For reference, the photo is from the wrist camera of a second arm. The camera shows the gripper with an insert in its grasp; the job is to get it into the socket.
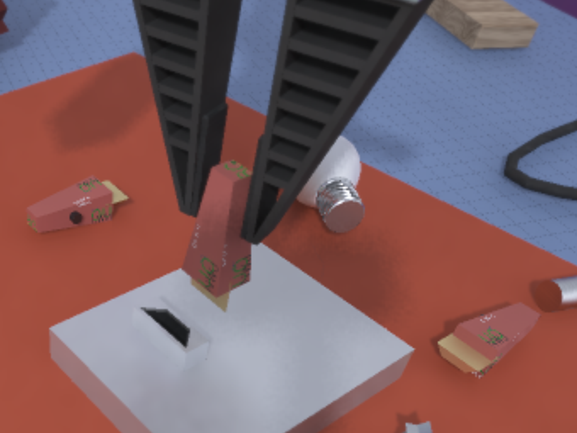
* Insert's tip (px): (212, 296)
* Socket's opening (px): (170, 323)
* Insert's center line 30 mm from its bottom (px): (228, 195)
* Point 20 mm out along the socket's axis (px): (178, 263)
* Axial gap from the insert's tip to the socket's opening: 8.9 mm
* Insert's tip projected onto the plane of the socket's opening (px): (207, 321)
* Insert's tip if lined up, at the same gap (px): (173, 297)
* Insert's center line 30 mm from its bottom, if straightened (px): (231, 194)
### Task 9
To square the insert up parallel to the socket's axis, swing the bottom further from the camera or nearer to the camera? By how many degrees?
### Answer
Nearer, 1.5°
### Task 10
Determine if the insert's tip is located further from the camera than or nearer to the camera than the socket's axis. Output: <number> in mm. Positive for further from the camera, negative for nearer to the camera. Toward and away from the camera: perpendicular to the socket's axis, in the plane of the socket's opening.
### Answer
+3.0
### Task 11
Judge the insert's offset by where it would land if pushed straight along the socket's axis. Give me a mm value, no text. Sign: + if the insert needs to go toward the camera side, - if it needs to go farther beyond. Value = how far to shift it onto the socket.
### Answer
3.0
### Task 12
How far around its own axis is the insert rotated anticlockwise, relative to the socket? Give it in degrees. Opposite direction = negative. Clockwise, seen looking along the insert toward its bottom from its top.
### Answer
-1.2
